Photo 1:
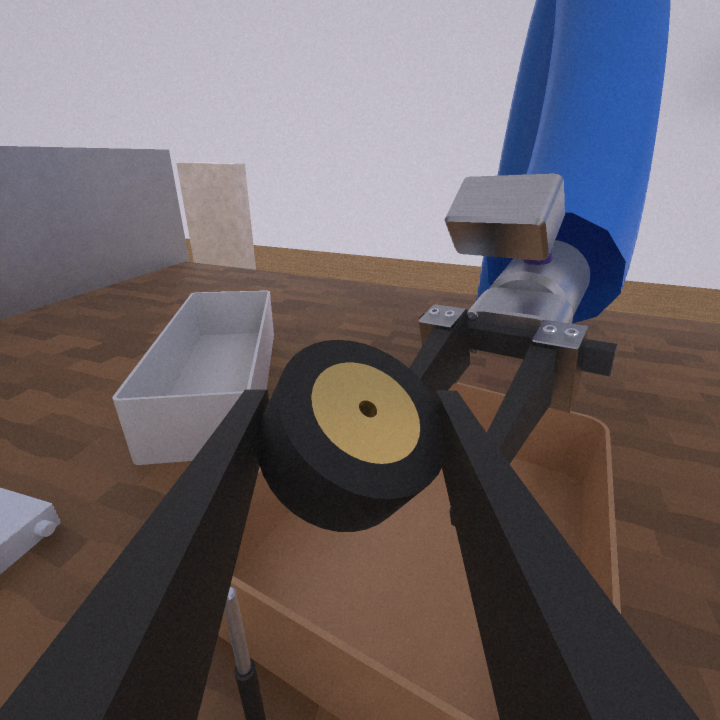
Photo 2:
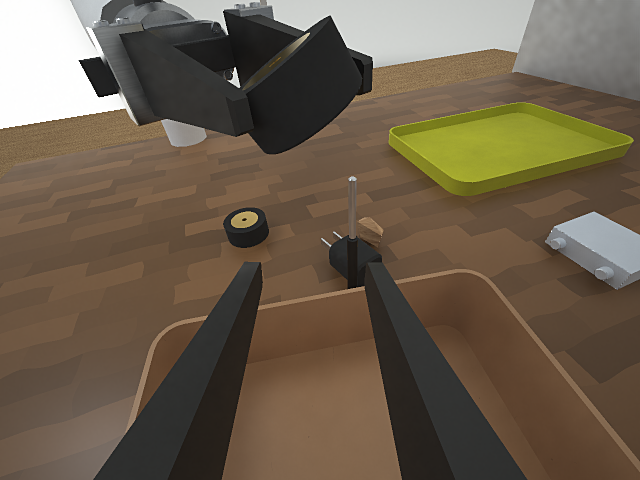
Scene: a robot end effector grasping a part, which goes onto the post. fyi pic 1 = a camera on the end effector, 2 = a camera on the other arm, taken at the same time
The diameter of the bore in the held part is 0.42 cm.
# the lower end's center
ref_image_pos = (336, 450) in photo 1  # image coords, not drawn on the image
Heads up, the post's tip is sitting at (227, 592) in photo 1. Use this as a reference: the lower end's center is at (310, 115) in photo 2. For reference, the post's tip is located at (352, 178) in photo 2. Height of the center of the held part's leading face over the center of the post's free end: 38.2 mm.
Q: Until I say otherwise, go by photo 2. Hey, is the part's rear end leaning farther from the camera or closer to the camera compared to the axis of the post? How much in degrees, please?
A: 1 degree closer
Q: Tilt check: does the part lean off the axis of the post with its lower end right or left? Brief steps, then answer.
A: Lower end at (310, 115)
10 mm back along its center line: (291, 87)
If it were straight, that would be at (307, 81)
The difference has a component of 16.2 px left
At about 3.3 px/mm, that's 16.2 / 3.3 = 4.9 mm
Its rear end leans asin(4.9 / 10) = 29° that way, so its lower end points right
Final answer: Right
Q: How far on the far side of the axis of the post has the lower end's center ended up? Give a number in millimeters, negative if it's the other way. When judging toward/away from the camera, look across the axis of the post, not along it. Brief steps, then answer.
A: Photo 2: lower end at (310, 115), post at (352, 178)
Photo 1: lower end at (336, 450), post at (227, 592)
Let g be the gap along the axis, d the offset away from photo 2's camera, and s the offset to the right in photo 2
s ≈ -15.0 mm
In photo 2 it looks 20.0 mm out along the axis: 0.87 g + 0.49 d + 0.03 s = 20.0
In photo 1 it looks 29.7 mm across the axis (right is positive): -0.92 d - 0.4 s = 29.7
Solving: g = 38.0 mm, d = -25.8 mm
Final answer: -25.8
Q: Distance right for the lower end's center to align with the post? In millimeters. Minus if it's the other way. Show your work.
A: Lower end at (310, 115), post at (352, 178)
Gap along the axis ≈ 38.2 mm
Pushed straight on, it lands at (319, 211)
Its miss has a component of 34.2 px left
Scale that way ≈ 2.28 px/mm
Offset = 34.2 / 2.28 = 15.0 mm
Final answer: 15.0
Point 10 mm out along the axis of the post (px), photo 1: (222, 566)
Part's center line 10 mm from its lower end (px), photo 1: (352, 428)
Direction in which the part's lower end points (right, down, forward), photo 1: [-0.40, 0.63, 0.66]
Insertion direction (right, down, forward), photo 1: [-0.02, 0.89, 0.46]
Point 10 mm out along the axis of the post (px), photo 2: (352, 158)
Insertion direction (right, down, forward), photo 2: [0.07, 0.75, 0.66]
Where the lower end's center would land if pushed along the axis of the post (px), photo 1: (337, 556)
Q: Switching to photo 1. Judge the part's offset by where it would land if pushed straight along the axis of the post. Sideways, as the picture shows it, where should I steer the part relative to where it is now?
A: Further left
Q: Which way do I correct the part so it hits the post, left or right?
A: left
